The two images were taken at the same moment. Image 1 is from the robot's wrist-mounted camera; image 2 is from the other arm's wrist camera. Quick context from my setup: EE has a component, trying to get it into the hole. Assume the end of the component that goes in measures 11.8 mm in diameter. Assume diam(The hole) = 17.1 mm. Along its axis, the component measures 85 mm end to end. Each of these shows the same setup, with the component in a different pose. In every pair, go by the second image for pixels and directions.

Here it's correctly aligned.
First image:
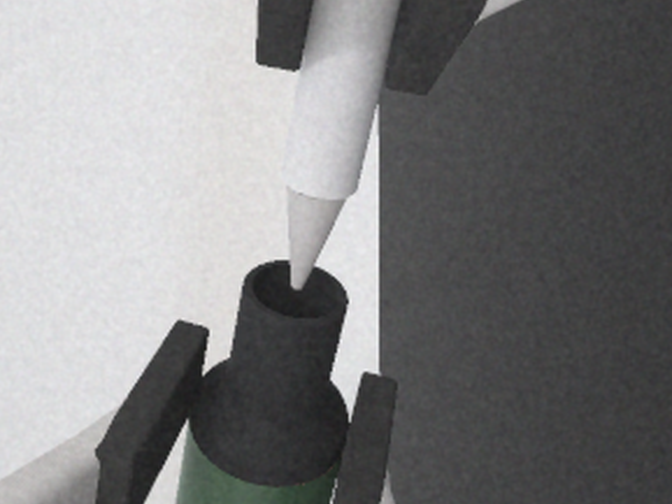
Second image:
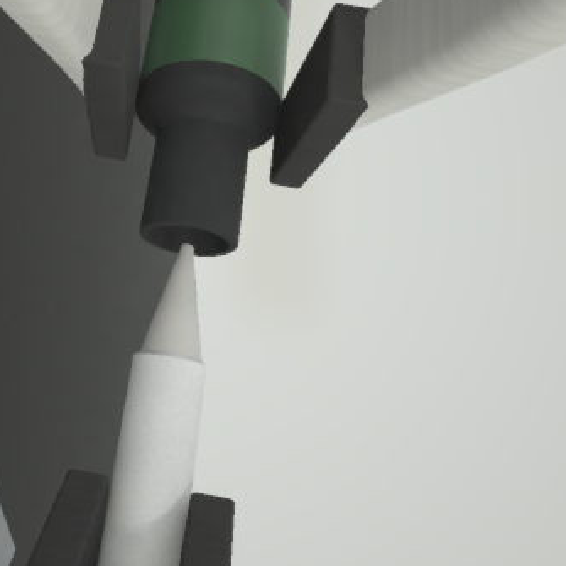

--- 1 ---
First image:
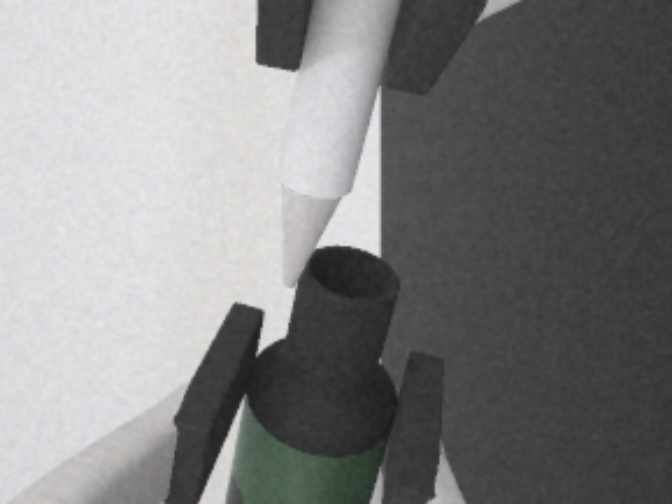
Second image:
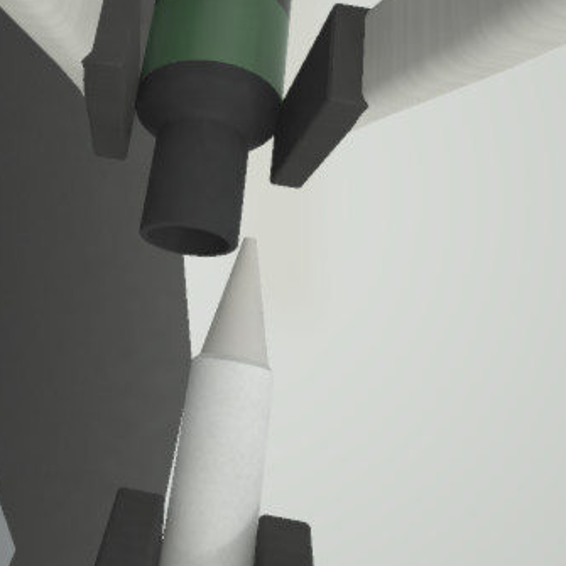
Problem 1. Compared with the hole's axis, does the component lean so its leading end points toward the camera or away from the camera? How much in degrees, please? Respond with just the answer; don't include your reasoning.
0°
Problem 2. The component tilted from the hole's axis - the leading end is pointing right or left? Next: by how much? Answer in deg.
right, 2°
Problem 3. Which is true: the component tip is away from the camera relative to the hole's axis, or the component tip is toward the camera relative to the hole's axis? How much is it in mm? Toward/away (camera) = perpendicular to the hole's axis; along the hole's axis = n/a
toward, 10 mm
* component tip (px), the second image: [250, 239]
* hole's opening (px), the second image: [187, 241]
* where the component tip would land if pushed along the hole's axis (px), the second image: [250, 232]
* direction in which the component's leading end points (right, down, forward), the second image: [0.19, -0.91, 0.37]

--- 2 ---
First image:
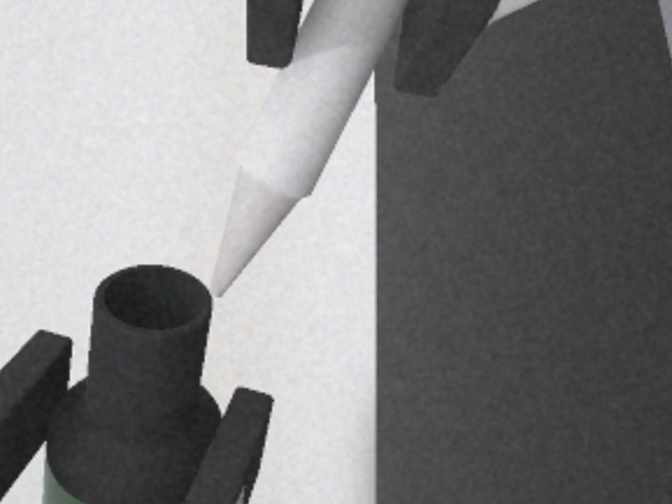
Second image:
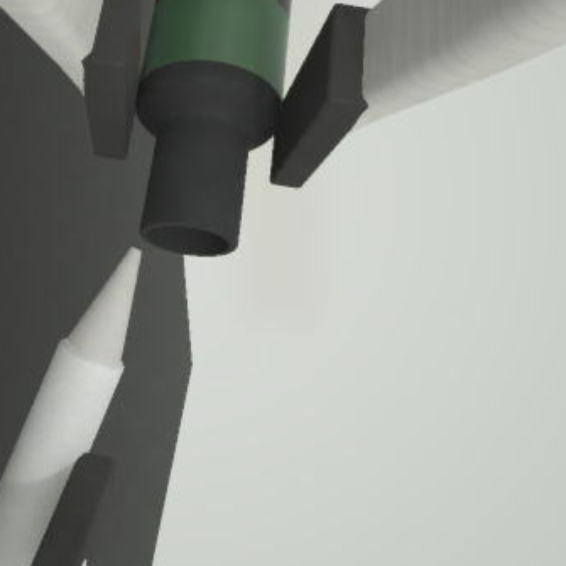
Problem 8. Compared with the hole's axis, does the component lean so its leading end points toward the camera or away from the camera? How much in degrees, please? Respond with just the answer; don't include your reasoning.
toward, 17°
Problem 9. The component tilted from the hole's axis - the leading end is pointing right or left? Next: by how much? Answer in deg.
right, 13°
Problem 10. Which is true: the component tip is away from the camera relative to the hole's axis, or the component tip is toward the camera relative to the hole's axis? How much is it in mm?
away, 2 mm
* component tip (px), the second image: [136, 248]
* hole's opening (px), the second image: [187, 241]
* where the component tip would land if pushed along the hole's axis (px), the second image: [139, 235]
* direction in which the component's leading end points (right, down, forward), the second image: [0.39, -0.92, 0.08]

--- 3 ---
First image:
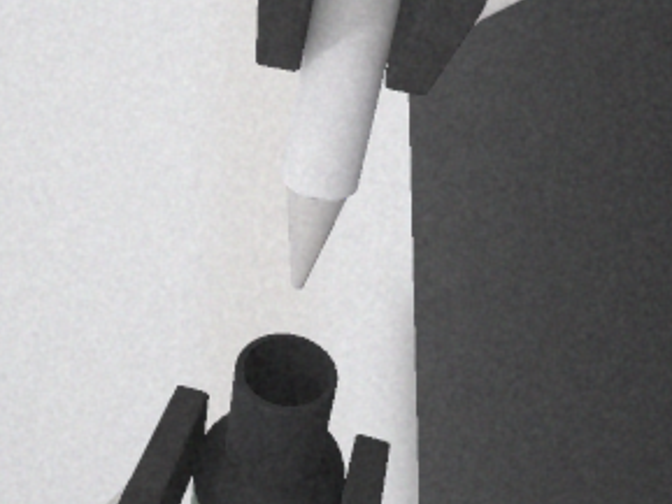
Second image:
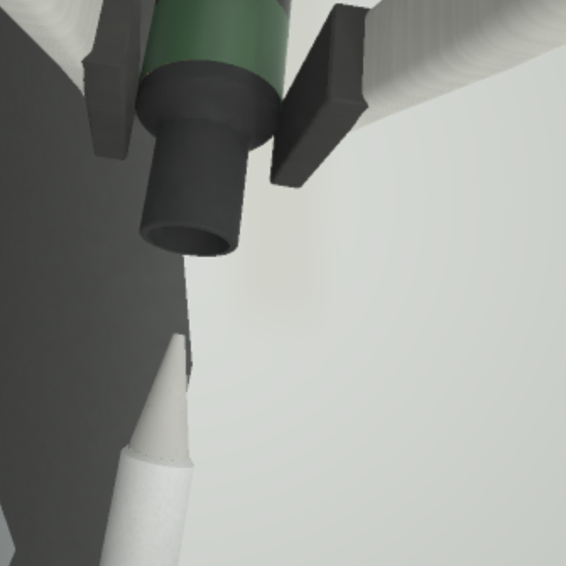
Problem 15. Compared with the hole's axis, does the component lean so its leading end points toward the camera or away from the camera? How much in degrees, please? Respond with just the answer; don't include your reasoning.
toward, 7°
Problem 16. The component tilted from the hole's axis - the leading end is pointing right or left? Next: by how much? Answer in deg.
right, 2°
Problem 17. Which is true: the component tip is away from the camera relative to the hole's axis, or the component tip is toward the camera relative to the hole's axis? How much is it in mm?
away, 4 mm
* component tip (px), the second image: [179, 334]
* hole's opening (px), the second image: [187, 241]
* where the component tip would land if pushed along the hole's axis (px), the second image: [191, 248]
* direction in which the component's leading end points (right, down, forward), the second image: [0.19, -0.95, 0.25]
